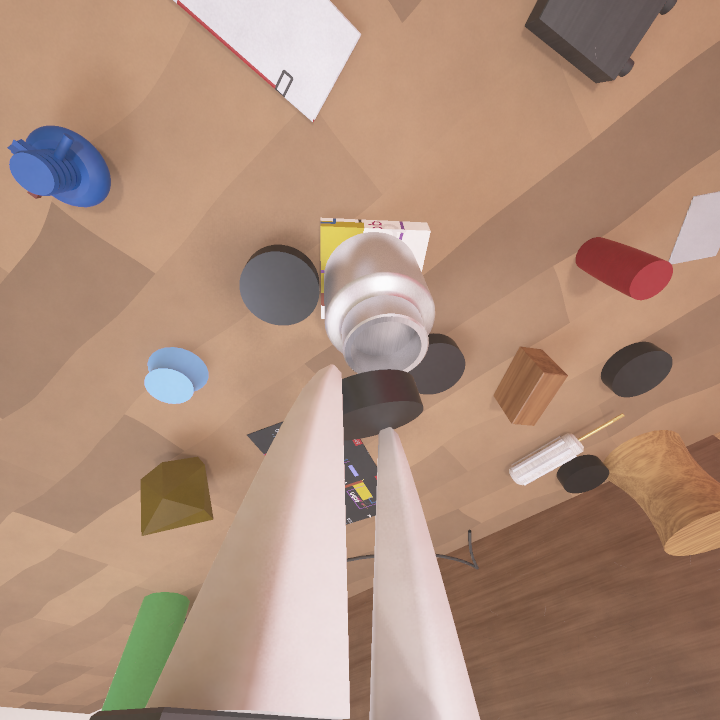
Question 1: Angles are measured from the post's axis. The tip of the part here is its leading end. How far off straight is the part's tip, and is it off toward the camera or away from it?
20°, toward the camera
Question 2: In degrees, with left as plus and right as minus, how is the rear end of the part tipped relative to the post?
-6°
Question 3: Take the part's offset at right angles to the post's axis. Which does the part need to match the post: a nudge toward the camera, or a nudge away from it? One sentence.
It needs a nudge toward the camera.
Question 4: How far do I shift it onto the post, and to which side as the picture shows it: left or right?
13 mm to the right
